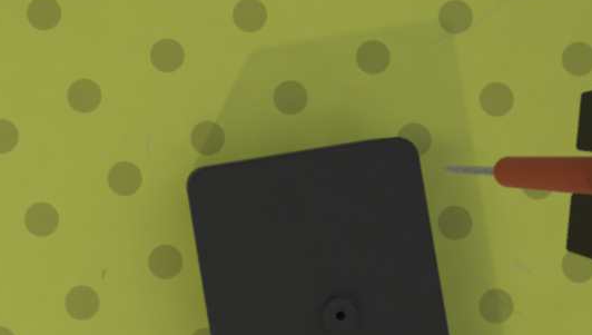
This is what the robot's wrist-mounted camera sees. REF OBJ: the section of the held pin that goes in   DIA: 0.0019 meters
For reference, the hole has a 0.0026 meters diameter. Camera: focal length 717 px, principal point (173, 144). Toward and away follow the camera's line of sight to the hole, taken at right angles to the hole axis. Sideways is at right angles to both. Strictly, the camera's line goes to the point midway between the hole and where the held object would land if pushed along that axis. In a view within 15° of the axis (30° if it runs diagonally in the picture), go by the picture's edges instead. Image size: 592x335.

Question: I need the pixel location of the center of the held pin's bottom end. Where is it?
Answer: (444, 168)

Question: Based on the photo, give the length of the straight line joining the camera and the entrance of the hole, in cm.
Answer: 19.8 cm

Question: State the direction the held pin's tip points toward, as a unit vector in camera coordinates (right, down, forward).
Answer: [0.00, 0.02, 1.00]

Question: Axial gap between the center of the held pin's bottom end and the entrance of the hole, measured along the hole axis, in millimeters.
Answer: 17.1 mm

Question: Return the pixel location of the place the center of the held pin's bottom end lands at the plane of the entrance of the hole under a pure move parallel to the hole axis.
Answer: (419, 167)

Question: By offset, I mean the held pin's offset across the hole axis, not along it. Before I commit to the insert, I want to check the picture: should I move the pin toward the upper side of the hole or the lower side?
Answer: Move it toward the lower side in the picture.

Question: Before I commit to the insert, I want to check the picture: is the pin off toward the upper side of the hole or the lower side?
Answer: It's off toward the upper side in the picture.

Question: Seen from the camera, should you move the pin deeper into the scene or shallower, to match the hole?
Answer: Shallower

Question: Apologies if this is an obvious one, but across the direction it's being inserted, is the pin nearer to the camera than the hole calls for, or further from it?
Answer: further
